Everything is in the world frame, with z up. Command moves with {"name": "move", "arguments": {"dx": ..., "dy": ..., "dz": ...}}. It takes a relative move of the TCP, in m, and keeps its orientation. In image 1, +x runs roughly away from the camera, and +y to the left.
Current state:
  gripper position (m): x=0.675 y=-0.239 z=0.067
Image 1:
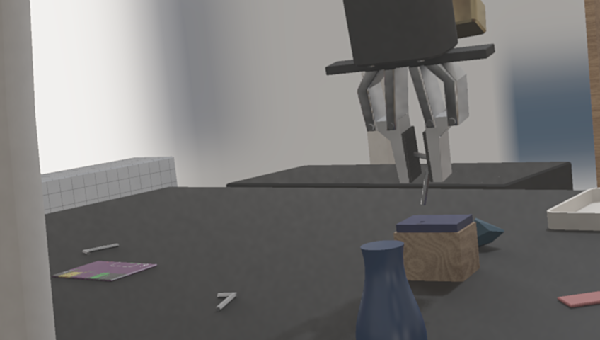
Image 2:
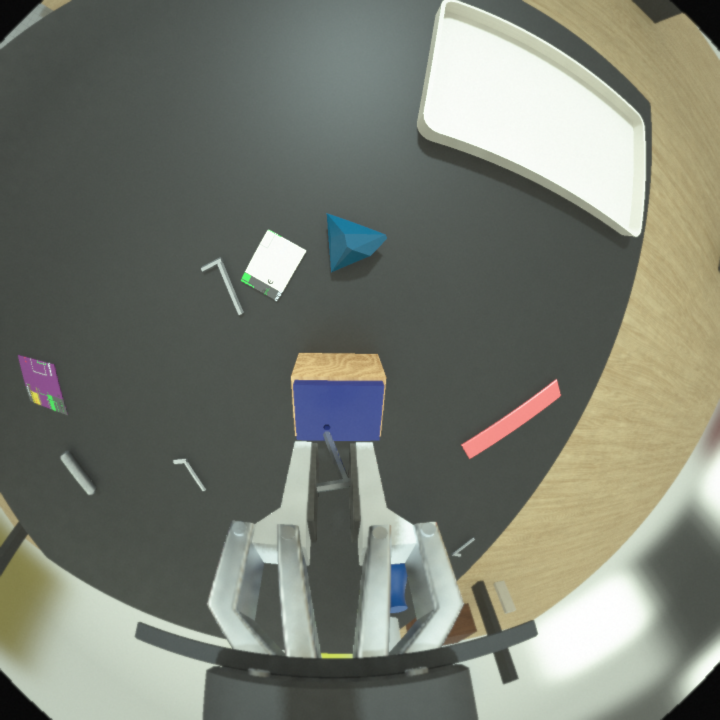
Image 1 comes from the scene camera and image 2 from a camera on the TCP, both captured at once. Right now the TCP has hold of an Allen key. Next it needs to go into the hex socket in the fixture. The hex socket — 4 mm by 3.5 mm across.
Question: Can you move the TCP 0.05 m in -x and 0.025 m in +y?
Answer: {"name": "move", "arguments": {"dx": -0.050, "dy": 0.025, "dz": 0.000}}
